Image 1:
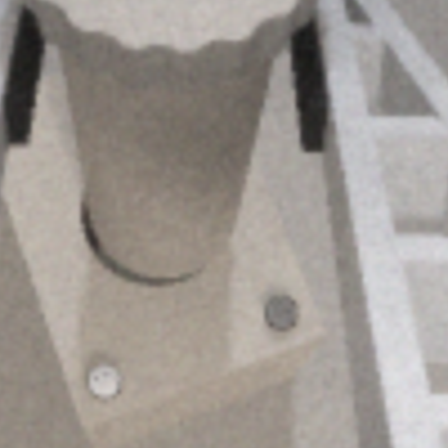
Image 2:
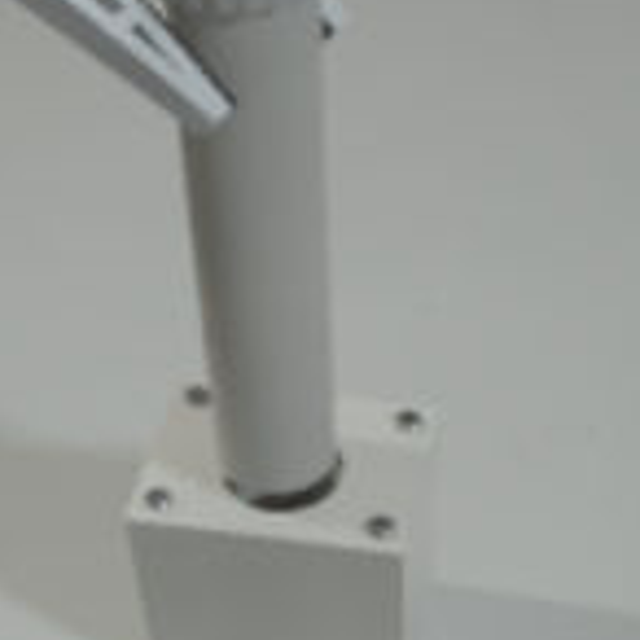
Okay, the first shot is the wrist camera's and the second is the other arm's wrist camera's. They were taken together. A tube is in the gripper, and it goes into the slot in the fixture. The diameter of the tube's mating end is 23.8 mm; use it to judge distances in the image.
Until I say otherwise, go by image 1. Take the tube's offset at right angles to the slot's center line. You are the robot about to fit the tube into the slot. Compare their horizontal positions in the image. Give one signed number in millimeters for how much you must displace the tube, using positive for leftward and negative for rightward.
+1.3 mm
